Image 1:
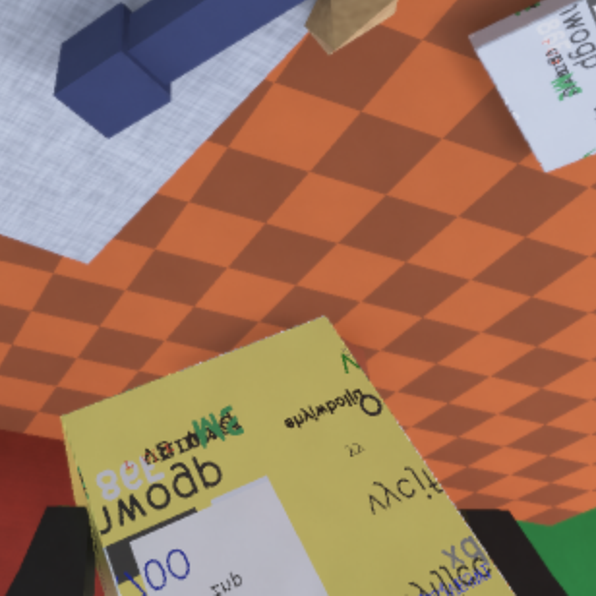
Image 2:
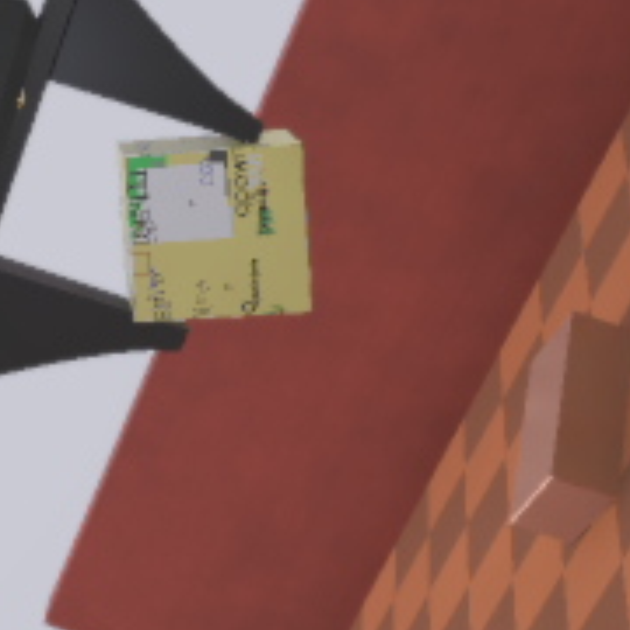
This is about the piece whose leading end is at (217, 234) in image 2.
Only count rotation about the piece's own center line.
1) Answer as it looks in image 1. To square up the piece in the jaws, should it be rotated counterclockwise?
No
